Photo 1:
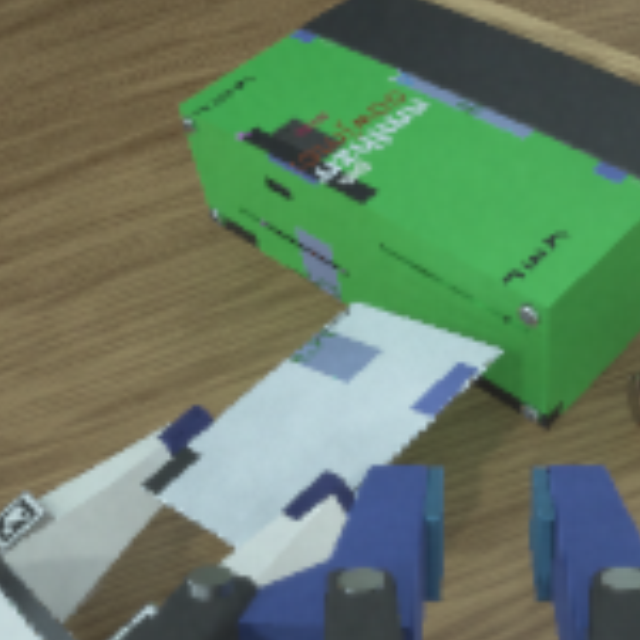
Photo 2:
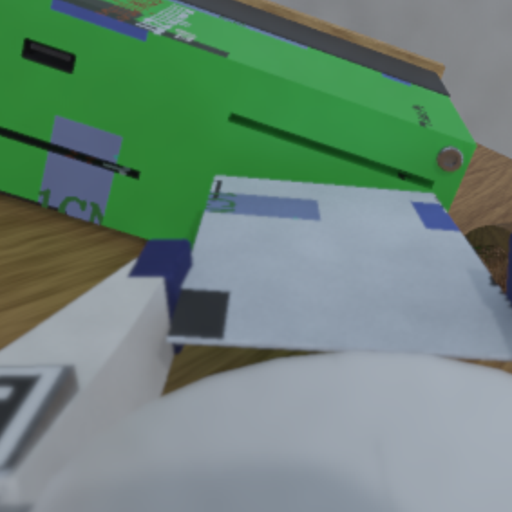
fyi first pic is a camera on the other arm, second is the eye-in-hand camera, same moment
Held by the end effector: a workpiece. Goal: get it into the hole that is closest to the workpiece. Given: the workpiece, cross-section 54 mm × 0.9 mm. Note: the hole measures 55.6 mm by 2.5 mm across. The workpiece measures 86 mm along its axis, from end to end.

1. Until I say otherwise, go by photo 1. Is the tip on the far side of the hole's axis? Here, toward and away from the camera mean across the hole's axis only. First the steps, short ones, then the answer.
Photo 1: tip at (425, 325), hole at (450, 286)
Photo 2: tip at (326, 186), hole at (332, 151)
Let g be the gap along the axis, d the offset away from photo 1's camera, and s the offset downward in photo 1
s ≈ 3.4 mm
In photo 1 it looks 12.4 mm out along the axis: 0.87 g + 0.49 d = 12.4
In photo 2 it looks -1.3 mm across the axis (right is positive): -0.77 d + 0.63 s = -1.3
Solving: g = 11.7 mm, d = 4.5 mm
Answer: yes
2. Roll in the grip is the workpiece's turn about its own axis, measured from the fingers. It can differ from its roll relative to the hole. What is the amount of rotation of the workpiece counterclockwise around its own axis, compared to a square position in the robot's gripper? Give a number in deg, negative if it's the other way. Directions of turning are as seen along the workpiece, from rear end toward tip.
-8
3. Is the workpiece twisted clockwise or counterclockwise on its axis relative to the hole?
counterclockwise
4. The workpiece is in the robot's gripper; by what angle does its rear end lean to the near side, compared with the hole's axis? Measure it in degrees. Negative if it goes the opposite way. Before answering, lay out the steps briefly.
If it were straight, the workpiece would be seen about 63° from end-on
It's seen about 57° from end-on
Its rear end leans 63 - 57 = 6° to the near side, so its tip points to the far side
Answer: 6
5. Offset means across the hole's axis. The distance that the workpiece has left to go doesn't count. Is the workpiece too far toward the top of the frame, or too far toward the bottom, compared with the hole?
Too far toward the bottom
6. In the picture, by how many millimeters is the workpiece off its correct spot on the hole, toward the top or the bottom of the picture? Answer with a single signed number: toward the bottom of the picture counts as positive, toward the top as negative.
+3.4 mm
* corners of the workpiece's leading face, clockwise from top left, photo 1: (359, 302), (497, 347), (497, 350), (360, 304)
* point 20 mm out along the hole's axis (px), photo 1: (402, 328)
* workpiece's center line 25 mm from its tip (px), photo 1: (366, 377)
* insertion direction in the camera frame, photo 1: [0.65, -0.62, 0.45]
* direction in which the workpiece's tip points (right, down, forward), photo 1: [0.60, -0.59, 0.54]
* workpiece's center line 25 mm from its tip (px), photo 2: (333, 217)
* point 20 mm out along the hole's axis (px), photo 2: (331, 176)
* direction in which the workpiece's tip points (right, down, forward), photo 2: [-0.10, -0.34, 0.93]
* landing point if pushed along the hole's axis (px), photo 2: (327, 171)
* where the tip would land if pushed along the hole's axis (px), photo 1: (452, 300)
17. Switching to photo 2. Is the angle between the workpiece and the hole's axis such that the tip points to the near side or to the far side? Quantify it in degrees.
4° to the far side
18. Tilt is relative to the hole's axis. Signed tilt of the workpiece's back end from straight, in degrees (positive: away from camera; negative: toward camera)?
-4°
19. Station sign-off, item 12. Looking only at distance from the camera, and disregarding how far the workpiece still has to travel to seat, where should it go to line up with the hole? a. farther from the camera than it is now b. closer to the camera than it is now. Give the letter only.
b
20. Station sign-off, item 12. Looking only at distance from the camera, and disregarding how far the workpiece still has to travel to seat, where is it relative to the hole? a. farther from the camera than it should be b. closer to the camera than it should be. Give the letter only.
a
